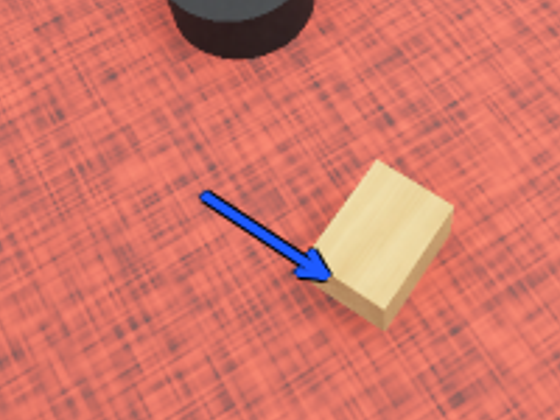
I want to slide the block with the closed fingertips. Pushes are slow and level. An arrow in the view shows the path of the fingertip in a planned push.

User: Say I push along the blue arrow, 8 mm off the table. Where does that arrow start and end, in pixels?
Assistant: From (205, 196) to (324, 274)

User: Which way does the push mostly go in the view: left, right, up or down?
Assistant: right

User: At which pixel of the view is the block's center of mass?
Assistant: (380, 245)

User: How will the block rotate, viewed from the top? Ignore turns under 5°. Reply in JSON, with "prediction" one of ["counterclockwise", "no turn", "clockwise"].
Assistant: {"prediction": "counterclockwise"}
